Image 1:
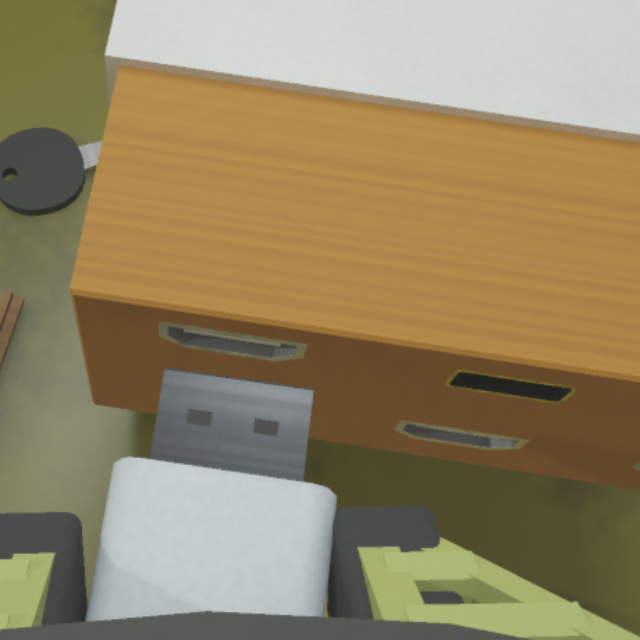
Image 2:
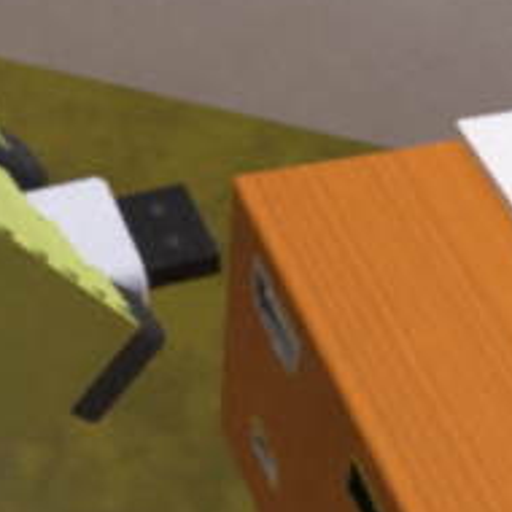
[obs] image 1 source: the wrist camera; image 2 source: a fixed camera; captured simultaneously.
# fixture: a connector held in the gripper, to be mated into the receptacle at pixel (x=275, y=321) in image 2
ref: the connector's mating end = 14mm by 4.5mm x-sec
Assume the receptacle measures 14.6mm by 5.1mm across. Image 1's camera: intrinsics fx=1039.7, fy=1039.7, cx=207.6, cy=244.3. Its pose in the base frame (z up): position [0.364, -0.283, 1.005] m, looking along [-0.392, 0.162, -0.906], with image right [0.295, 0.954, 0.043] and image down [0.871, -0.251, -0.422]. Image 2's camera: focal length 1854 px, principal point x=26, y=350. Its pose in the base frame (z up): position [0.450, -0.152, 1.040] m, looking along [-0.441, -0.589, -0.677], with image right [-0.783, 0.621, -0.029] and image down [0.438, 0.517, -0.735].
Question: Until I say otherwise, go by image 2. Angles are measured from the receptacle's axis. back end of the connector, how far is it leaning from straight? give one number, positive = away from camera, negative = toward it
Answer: +2.6°
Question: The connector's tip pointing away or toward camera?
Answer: toward
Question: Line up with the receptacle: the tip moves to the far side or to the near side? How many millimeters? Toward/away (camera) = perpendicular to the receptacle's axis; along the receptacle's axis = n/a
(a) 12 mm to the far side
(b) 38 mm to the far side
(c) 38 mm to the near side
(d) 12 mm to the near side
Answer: a
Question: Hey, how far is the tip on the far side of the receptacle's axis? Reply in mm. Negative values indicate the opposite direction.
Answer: -12
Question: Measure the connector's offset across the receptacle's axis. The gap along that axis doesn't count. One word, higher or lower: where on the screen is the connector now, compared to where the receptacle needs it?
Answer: higher
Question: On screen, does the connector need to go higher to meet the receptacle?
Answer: No
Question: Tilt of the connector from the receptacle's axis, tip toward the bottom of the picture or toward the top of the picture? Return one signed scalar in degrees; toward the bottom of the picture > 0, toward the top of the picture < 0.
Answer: -2.9
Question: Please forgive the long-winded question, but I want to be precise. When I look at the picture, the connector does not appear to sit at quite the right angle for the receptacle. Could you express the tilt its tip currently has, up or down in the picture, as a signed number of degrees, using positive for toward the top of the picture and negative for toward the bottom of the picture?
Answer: +2.9°
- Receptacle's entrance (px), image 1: x=231, y=343
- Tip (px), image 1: x=238, y=383
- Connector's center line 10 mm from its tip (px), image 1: x=223, y=488
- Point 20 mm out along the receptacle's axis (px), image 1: x=205, y=521
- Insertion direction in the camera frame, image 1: [0.15, -0.89, 0.42]
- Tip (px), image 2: x=203, y=233
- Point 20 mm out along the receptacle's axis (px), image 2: x=111, y=350
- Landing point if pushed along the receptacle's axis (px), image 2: x=287, y=219
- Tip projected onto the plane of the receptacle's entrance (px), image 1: x=251, y=290
